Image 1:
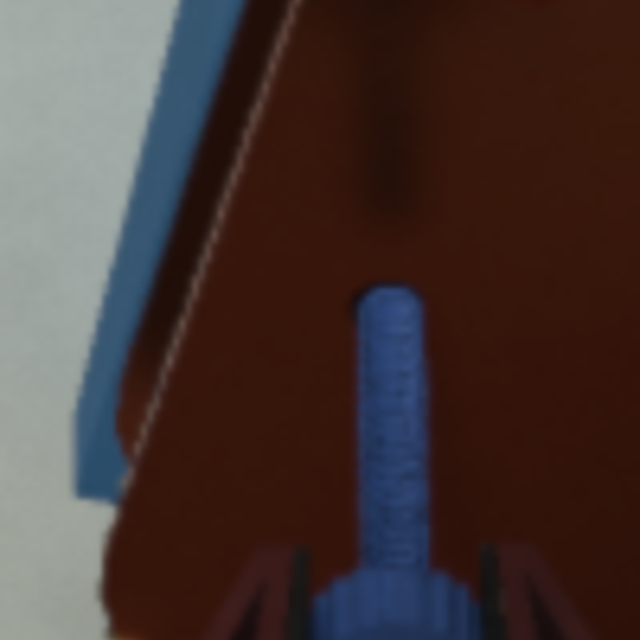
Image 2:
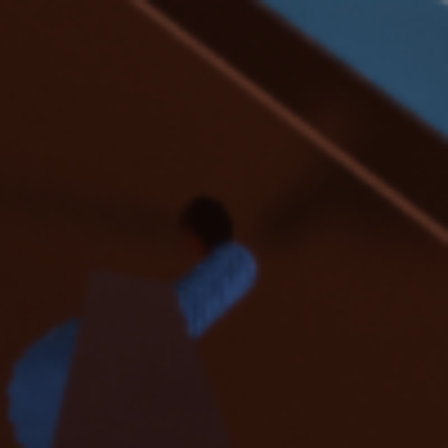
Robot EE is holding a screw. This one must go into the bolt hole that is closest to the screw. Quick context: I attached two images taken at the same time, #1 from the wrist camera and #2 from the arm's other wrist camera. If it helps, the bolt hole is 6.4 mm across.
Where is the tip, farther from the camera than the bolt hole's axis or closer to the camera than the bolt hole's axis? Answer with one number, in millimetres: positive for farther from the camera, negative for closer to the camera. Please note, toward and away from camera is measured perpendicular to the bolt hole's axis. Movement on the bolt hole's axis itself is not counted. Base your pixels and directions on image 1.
-5.9

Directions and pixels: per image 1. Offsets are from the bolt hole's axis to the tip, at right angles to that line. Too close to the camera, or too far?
Too close.
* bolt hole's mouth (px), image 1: [387, 309]
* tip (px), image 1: [390, 308]
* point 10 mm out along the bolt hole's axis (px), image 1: [389, 397]
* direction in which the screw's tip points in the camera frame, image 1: [0.00, -0.78, 0.63]
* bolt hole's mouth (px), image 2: [206, 226]
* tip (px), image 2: [234, 266]
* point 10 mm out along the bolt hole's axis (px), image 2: [168, 256]
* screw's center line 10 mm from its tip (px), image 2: [195, 301]
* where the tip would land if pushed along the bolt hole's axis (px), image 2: [255, 248]
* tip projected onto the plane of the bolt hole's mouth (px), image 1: [390, 255]

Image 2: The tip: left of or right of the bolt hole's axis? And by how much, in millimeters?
5.7 mm right

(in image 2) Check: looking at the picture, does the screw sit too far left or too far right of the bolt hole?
Too far right
